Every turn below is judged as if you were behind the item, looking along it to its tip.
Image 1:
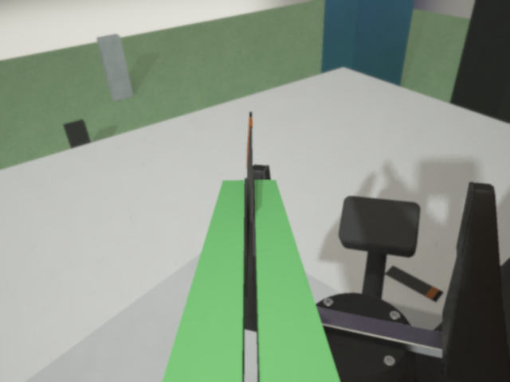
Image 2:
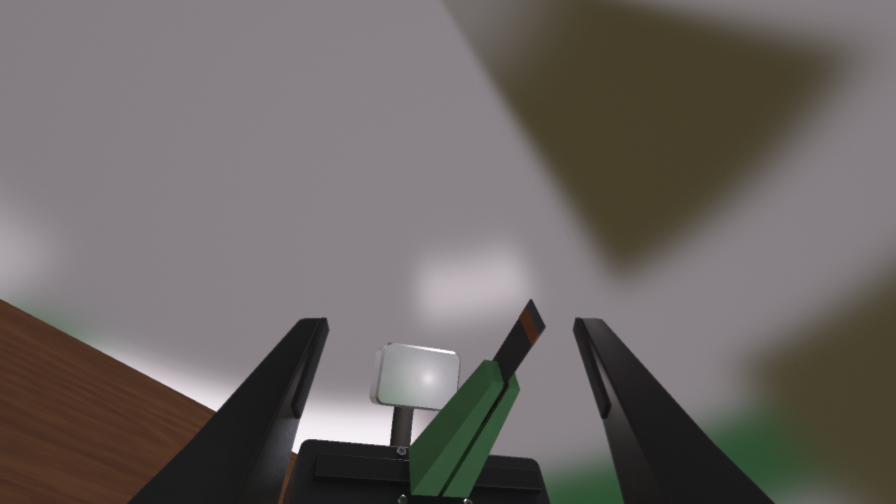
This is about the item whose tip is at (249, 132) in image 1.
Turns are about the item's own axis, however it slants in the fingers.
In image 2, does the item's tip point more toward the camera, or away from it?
Toward
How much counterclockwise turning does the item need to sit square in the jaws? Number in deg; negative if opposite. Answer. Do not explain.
3.9
